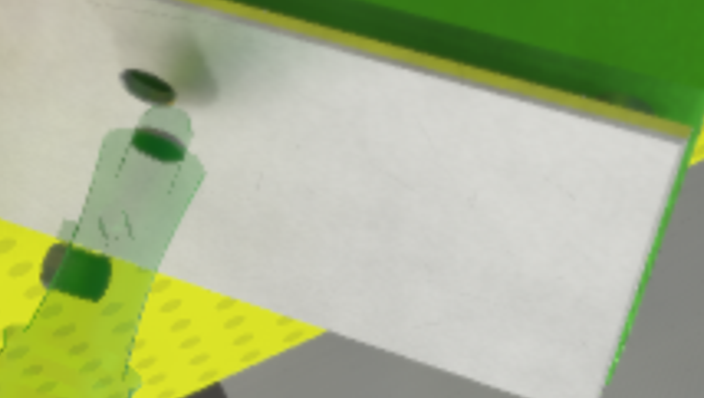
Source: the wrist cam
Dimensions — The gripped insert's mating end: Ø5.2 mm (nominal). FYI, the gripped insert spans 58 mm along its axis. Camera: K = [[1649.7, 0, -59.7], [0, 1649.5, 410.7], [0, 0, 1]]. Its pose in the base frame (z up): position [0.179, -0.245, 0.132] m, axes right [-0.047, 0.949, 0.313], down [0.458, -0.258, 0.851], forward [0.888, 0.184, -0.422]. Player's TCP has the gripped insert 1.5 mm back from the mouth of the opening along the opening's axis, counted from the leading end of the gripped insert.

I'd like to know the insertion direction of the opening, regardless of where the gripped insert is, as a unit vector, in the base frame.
[-0.21, 0.68, -0.70]

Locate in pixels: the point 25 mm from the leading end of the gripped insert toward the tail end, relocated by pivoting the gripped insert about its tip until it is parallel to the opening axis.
[58, 342]

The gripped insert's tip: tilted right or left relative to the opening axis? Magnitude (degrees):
left, 3.9°

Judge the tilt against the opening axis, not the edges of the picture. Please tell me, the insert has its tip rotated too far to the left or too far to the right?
Too far to the left.

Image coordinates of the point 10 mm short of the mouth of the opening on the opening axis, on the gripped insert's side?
[103, 176]

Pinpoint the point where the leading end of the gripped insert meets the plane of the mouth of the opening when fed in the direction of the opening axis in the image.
[178, 100]

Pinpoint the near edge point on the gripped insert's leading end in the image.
[175, 106]

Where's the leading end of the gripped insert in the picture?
[171, 113]

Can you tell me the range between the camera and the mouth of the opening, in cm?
16.0 cm

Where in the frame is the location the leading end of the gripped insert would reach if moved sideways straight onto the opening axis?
[141, 101]

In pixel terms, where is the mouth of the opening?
[147, 88]
